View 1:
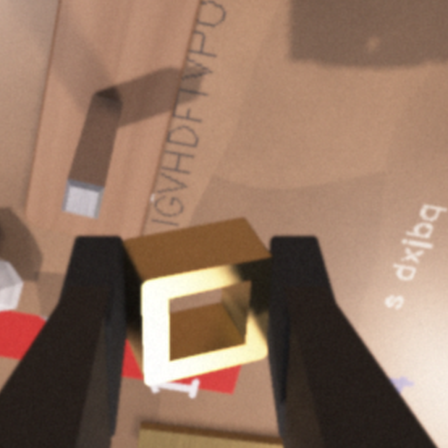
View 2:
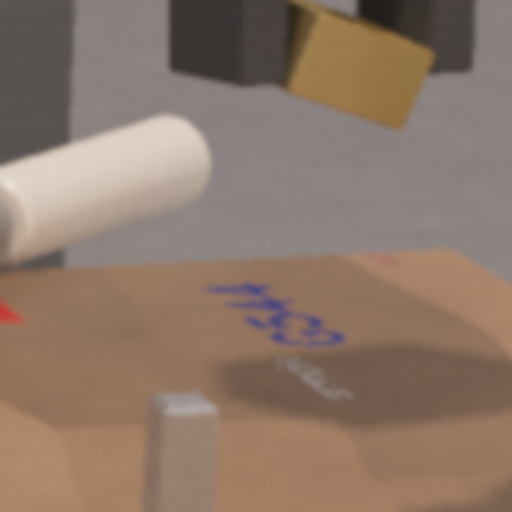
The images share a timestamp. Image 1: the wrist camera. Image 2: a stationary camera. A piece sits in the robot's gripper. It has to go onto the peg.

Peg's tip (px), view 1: (82, 201)
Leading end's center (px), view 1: (184, 278)
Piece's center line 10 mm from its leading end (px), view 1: (205, 317)
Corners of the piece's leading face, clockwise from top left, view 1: (121, 238), (246, 214), (240, 314), (125, 339)
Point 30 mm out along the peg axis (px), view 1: (60, 285)
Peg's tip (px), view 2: (183, 399)
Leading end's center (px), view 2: (307, 93)
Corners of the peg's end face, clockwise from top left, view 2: (156, 394), (197, 392), (210, 404), (169, 405)
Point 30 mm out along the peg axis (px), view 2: (194, 181)
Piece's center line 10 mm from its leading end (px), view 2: (336, 24)
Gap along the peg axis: 38.7 mm
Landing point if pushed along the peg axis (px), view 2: (291, 369)
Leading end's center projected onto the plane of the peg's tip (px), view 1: (189, 169)
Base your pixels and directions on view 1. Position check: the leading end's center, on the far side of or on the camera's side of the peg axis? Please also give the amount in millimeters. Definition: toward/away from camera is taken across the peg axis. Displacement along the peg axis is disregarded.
11.1 mm to the camera's side
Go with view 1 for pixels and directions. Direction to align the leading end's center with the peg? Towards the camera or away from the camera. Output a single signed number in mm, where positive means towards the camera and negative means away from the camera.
-11.1
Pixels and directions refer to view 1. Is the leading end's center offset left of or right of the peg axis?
Right
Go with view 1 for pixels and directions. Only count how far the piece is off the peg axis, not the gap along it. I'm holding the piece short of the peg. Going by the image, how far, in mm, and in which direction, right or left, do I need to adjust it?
20.1 mm, left
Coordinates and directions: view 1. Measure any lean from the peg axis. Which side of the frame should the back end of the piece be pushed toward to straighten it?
Left
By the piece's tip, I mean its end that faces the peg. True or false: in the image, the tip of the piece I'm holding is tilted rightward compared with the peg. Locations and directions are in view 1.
False
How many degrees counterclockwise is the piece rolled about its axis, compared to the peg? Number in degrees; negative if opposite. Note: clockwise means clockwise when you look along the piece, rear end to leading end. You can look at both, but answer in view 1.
14
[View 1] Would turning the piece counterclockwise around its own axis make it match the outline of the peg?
No
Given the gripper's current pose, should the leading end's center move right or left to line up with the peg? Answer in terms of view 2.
Left
